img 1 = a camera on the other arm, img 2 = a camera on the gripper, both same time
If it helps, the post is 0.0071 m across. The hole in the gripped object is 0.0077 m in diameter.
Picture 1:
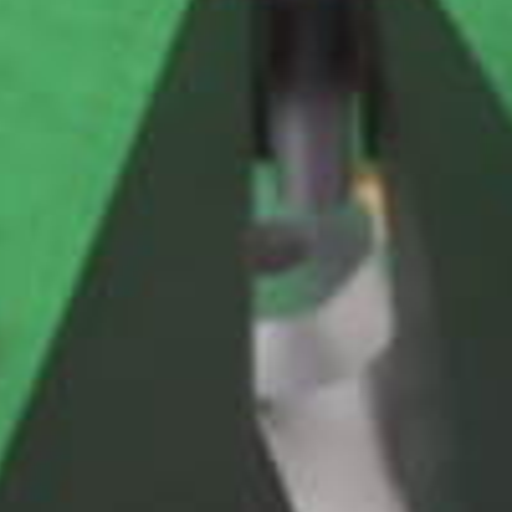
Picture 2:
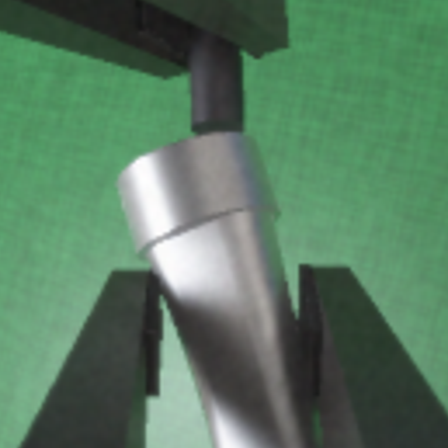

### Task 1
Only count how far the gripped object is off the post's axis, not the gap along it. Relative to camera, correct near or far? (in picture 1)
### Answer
Far
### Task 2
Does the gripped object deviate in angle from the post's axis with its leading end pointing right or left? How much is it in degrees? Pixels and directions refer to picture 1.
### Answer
13° left
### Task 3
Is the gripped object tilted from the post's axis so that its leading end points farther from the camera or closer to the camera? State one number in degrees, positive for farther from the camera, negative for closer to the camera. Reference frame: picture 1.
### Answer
-9
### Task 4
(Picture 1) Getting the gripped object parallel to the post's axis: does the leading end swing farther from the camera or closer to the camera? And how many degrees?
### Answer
9° farther
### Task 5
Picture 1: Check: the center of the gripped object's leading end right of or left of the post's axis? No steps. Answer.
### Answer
Left
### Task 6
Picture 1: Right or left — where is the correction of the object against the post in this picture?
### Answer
Right
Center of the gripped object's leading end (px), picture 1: [272, 245]
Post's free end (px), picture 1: [313, 190]
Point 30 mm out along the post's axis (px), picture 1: [312, 437]
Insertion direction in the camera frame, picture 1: [-0.09, -0.91, -0.40]
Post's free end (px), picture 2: [218, 128]
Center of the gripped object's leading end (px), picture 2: [186, 162]
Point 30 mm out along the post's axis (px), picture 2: [223, 360]
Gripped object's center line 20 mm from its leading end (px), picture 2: [232, 310]
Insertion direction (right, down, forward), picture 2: [0.03, -0.96, 0.29]
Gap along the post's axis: 4.5 mm
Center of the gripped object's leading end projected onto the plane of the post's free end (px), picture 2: [185, 129]
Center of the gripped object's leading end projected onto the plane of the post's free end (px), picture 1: [272, 204]
